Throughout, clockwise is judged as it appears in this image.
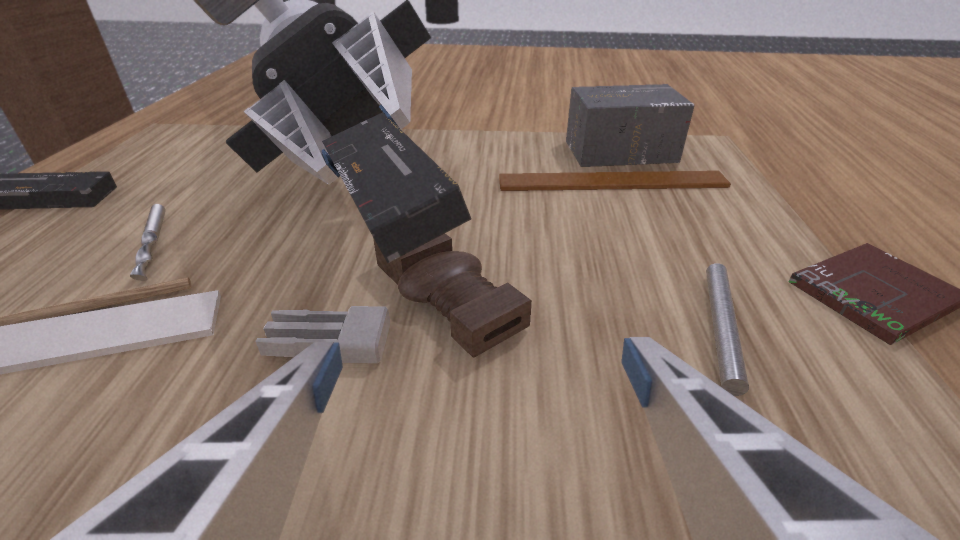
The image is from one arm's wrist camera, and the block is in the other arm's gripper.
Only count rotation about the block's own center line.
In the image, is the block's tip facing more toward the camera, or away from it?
Toward
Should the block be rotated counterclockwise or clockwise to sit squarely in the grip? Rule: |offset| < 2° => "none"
Counterclockwise
